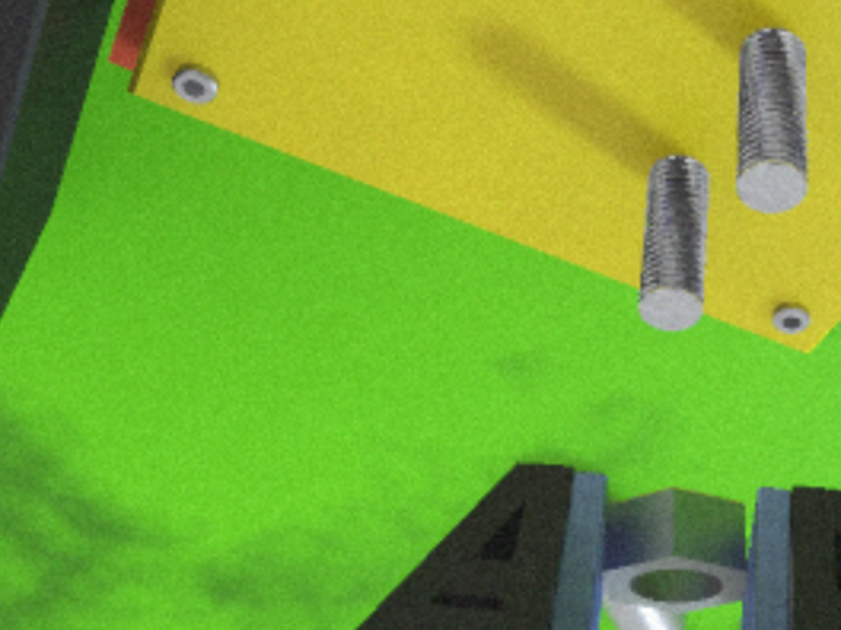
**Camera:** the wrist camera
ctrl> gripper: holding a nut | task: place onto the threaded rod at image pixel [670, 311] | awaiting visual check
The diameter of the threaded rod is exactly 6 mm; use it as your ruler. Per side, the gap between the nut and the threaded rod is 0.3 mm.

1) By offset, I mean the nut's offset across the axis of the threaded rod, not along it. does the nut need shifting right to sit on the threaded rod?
no
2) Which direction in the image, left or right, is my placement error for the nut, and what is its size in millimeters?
Right, 1.5 mm
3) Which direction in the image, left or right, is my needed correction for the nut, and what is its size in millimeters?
Left, 1.5 mm
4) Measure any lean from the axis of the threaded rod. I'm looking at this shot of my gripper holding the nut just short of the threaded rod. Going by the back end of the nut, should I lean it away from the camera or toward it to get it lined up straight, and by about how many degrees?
Toward the camera, 10°
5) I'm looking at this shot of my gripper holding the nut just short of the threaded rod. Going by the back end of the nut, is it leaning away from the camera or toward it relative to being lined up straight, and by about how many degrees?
Away from the camera, 10°
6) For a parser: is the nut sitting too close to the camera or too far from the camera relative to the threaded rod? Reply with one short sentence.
It is too close to the camera.
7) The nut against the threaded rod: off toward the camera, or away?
toward the camera
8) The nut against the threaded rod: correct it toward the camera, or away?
away
